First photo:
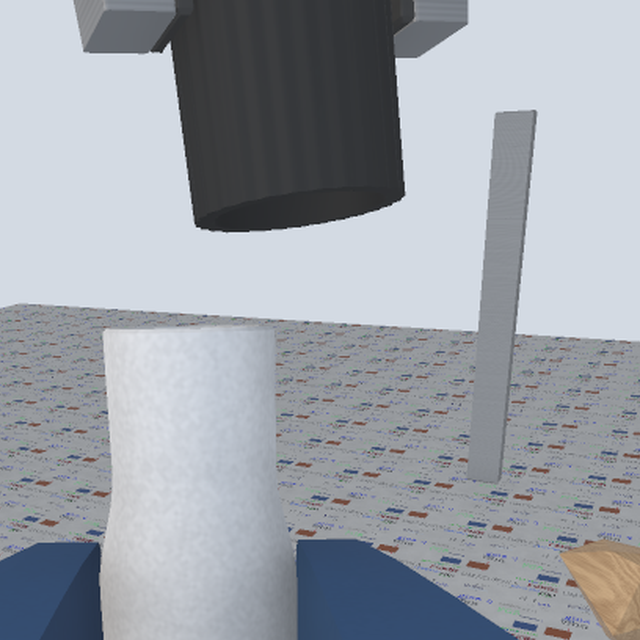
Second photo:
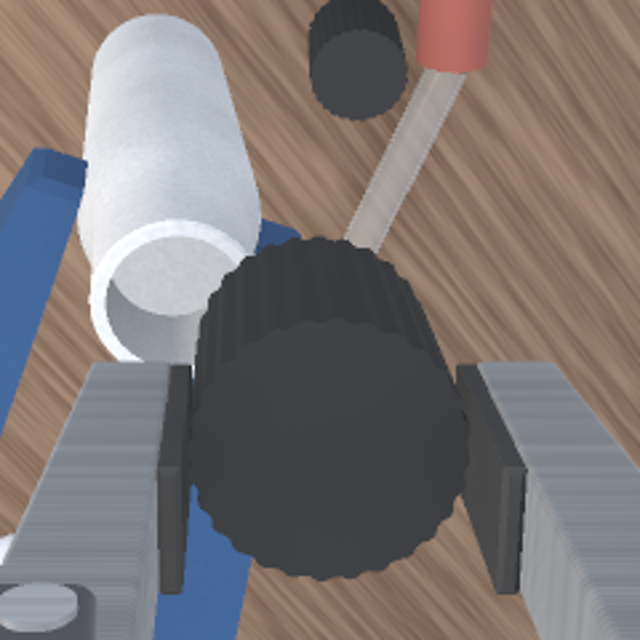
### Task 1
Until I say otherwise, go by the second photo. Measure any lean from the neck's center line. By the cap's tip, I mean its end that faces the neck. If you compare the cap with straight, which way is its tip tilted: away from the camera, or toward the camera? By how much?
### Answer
Away from the camera, 6 degrees
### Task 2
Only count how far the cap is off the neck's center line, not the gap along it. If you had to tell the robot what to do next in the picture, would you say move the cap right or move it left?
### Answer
I'd say move it left.
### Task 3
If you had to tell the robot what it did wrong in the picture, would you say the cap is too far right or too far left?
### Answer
I'd say it's too far right.
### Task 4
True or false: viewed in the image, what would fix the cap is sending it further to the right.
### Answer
False
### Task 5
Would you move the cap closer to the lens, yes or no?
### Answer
Yes
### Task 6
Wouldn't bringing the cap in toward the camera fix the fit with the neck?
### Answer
Yes
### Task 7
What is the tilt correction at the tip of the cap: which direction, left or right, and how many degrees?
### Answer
Left, 3°
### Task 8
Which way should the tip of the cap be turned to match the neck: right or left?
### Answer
Left
